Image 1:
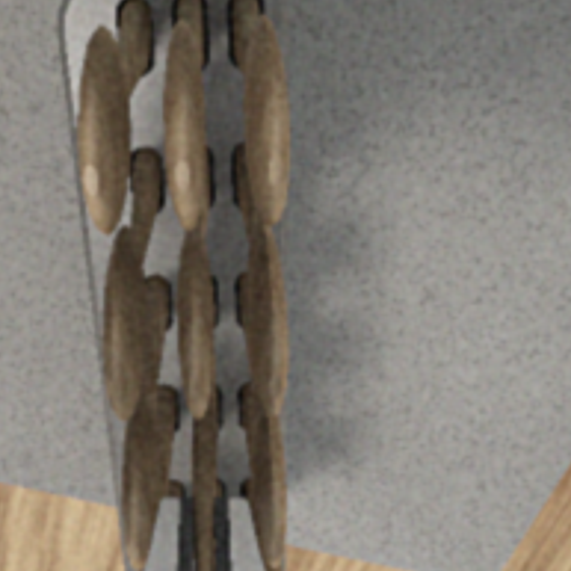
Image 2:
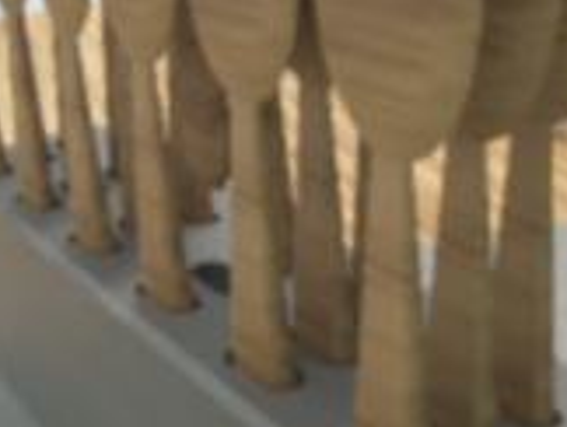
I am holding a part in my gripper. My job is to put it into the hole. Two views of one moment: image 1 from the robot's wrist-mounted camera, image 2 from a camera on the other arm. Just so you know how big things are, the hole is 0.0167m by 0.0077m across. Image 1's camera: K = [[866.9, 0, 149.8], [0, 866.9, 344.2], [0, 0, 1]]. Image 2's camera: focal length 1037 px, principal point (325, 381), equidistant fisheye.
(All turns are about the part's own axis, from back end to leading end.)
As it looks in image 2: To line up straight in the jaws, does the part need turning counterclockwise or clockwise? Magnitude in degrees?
2° counterclockwise
